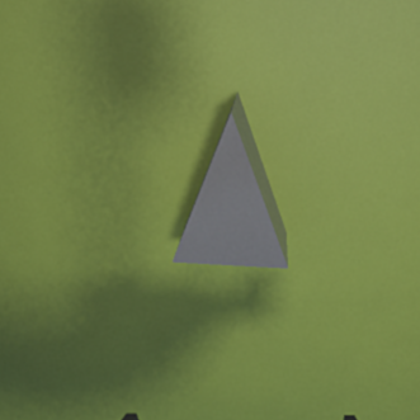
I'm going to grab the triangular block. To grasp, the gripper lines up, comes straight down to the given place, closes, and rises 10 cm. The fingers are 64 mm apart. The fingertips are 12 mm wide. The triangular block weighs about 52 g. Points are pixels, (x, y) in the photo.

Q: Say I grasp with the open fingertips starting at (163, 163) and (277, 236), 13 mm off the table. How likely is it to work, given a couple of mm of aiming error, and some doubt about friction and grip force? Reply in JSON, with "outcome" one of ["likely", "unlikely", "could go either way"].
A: {"outcome": "unlikely"}
